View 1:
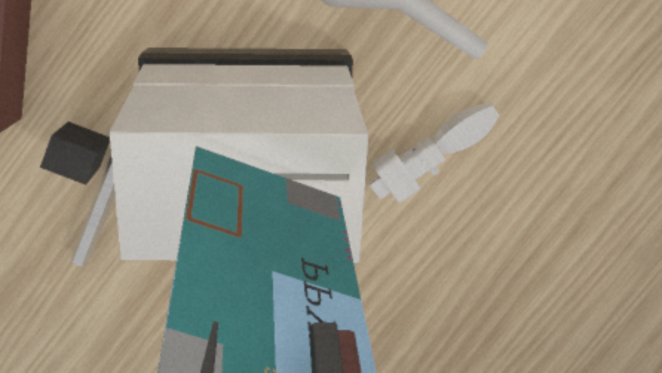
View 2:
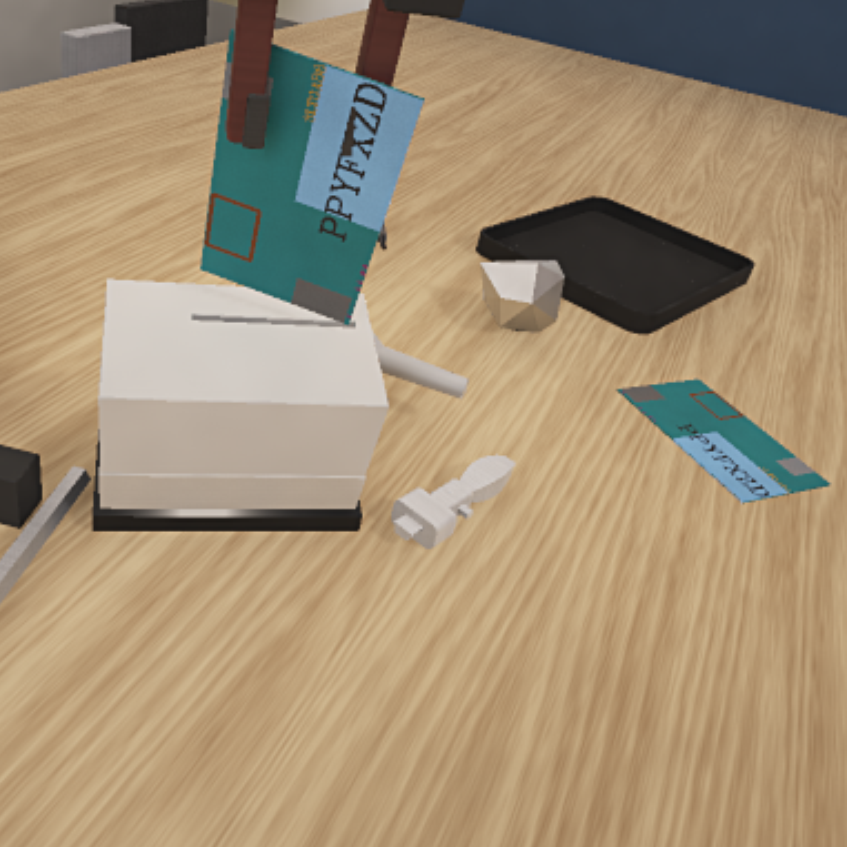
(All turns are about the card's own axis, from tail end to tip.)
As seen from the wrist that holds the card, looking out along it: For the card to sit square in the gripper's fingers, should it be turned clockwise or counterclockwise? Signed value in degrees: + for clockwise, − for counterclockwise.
-24
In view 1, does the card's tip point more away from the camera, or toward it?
Away
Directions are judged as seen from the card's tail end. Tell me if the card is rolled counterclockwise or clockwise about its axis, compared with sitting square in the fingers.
Clockwise
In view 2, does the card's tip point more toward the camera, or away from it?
Away
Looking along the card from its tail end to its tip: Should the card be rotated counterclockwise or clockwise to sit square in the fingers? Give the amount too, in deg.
24° counterclockwise
